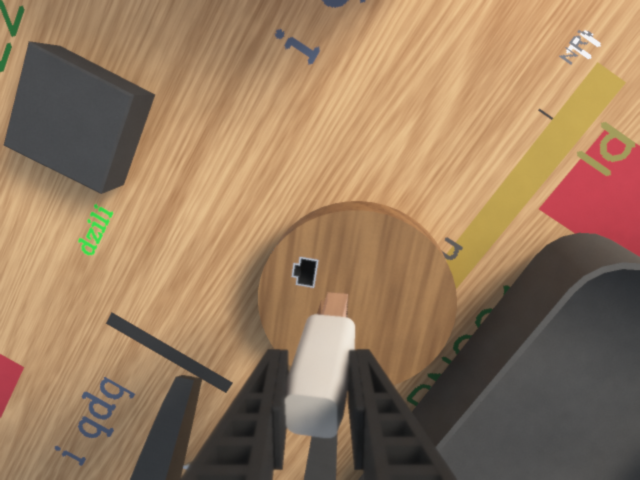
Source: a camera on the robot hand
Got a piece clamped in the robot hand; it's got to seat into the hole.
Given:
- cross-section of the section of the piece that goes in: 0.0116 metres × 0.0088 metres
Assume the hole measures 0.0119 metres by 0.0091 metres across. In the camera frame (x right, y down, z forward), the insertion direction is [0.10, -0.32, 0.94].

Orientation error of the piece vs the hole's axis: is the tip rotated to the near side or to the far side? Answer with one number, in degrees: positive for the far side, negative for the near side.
-9.1
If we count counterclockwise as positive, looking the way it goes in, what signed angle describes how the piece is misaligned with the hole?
8.1°
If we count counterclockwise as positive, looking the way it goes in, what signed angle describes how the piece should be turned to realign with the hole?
-8.1°
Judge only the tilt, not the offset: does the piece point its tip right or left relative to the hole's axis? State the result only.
Right
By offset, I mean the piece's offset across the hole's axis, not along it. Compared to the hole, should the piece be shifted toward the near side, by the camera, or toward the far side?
Toward the far side, 9.6 mm.
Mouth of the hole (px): (306, 272)
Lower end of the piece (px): (337, 307)
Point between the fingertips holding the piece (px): (318, 376)
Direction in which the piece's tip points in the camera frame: [0.17, -0.45, 0.88]
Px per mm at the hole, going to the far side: 2.1
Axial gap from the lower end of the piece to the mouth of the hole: 45.7 mm
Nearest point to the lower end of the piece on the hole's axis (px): (290, 322)
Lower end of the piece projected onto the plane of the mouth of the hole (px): (344, 259)
